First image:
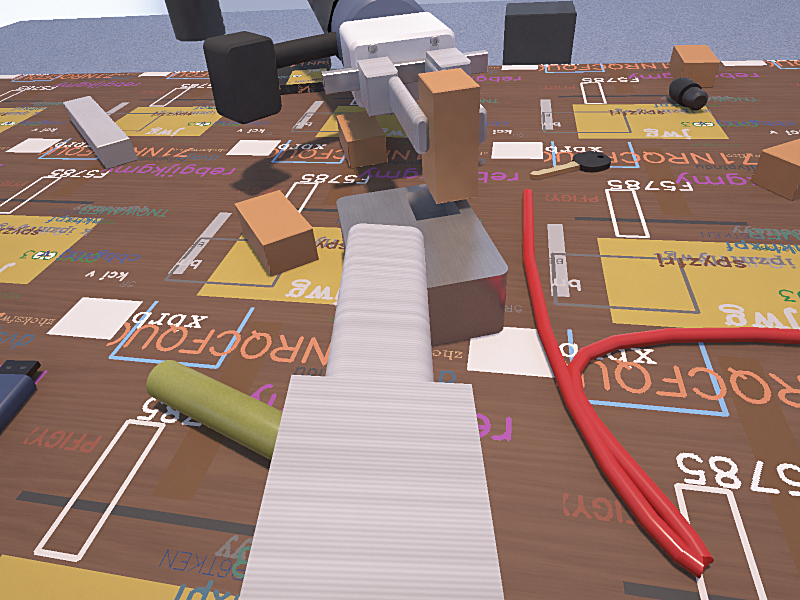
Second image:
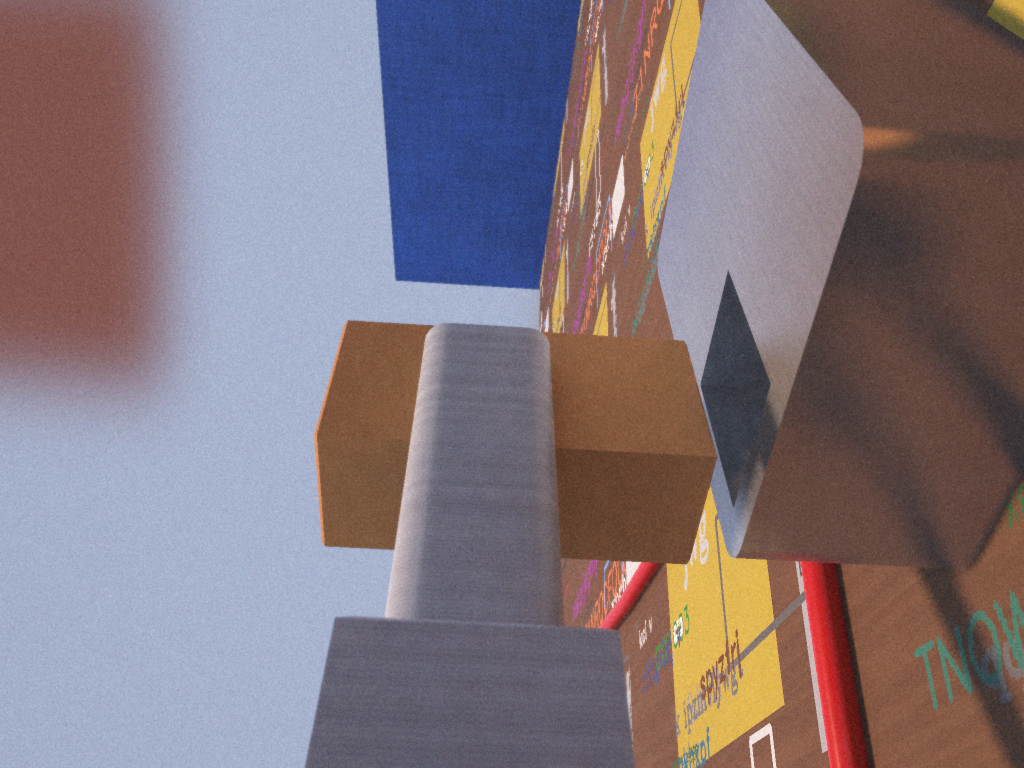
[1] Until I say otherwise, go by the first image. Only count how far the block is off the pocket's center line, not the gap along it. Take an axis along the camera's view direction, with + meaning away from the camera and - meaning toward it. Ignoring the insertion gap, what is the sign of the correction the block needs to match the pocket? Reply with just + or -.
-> -
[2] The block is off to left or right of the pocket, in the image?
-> Right
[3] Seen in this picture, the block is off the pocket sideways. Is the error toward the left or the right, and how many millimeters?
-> Toward the right, 8.2 mm
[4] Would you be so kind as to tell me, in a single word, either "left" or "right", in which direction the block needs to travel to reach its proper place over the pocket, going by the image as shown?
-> left
